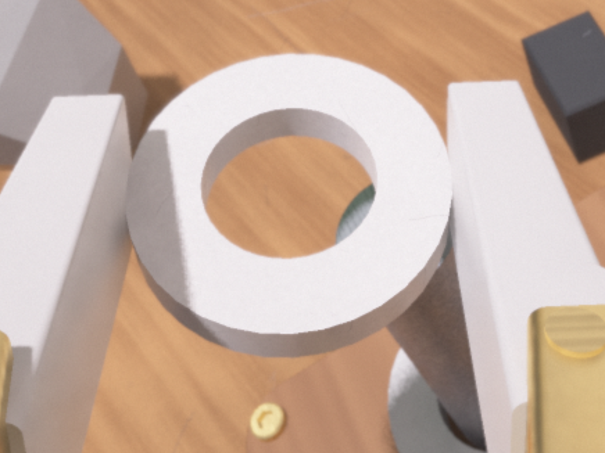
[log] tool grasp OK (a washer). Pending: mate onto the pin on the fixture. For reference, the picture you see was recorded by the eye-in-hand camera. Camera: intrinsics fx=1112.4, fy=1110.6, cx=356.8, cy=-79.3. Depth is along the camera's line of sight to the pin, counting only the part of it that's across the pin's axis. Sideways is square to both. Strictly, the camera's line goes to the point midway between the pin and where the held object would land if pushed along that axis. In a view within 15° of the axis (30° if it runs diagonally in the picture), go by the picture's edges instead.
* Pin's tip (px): (395, 229)
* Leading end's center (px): (291, 206)
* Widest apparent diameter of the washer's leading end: 318 px
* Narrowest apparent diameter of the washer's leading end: 273 px
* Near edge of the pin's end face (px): (429, 275)
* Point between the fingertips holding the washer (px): (290, 155)
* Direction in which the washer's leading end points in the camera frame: [0.01, 0.73, 0.68]
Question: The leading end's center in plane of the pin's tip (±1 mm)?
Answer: No
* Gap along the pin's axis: 18.0 mm
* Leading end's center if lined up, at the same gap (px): (344, 148)
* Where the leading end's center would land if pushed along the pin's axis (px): (349, 284)
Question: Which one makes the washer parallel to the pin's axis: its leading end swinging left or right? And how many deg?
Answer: 17 deg right
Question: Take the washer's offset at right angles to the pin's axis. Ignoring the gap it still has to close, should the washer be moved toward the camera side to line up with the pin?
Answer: No
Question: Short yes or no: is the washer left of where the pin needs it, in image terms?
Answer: Yes
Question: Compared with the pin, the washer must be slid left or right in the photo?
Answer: Right
